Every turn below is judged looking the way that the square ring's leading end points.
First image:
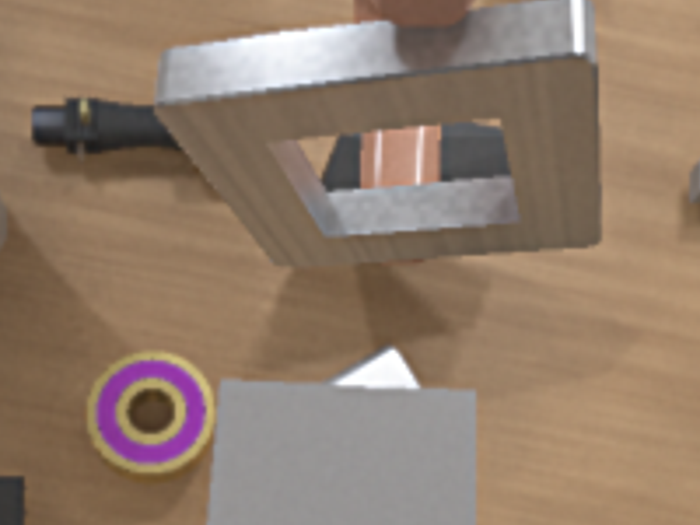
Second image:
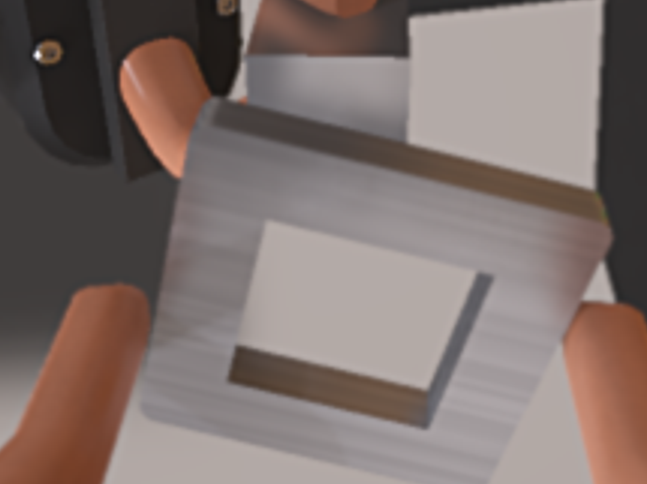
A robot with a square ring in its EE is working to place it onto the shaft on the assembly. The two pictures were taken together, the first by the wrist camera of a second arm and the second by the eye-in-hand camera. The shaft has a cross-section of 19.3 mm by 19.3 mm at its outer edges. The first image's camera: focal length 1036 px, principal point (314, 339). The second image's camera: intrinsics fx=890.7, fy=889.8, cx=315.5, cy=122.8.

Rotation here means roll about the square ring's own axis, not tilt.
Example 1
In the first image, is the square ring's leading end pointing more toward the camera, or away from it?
toward
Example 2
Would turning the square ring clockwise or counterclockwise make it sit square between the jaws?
counterclockwise
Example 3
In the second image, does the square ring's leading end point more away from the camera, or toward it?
away
